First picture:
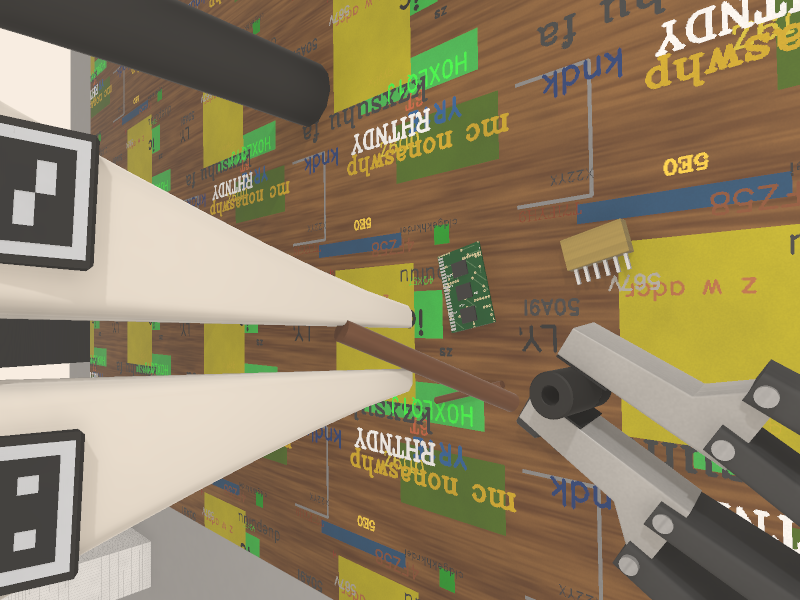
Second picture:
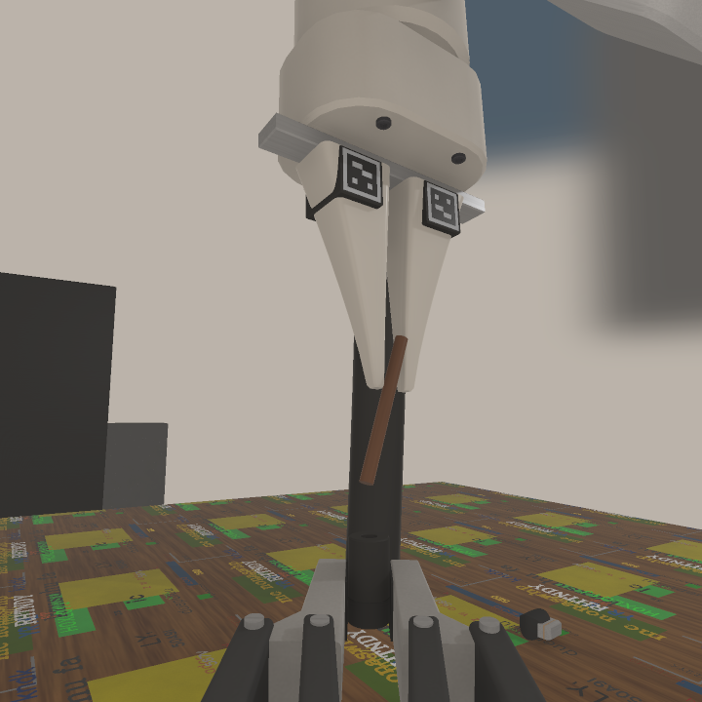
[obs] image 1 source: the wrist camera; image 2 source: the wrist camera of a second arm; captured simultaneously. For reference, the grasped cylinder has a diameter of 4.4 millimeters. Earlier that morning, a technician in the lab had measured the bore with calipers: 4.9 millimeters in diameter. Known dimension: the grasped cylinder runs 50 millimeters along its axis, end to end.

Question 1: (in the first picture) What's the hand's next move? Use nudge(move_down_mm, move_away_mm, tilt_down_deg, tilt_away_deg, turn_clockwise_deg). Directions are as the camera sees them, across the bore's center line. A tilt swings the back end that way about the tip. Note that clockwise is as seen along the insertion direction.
nudge(0.6, -1.6, 23, -1, 0)
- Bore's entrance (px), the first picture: [549, 395]
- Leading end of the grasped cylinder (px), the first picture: [511, 402]
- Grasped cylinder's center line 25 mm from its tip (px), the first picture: [437, 371]
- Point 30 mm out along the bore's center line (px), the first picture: [480, 413]
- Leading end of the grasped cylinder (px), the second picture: [366, 483]
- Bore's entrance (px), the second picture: [368, 535]
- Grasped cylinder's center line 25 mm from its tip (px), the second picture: [384, 406]
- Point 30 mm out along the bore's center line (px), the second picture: [369, 433]
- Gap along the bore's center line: 15 mm
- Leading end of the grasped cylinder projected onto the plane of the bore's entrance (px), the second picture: [365, 534]
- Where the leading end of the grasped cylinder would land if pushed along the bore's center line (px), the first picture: [543, 394]
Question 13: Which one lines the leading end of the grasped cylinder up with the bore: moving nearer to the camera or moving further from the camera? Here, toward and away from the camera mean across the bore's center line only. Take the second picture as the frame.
Nearer
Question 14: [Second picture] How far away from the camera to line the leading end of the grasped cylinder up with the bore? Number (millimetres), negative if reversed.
-1
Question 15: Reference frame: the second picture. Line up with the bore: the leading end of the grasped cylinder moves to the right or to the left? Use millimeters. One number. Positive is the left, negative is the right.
-1
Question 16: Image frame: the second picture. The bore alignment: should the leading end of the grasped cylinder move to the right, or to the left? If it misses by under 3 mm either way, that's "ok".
ok
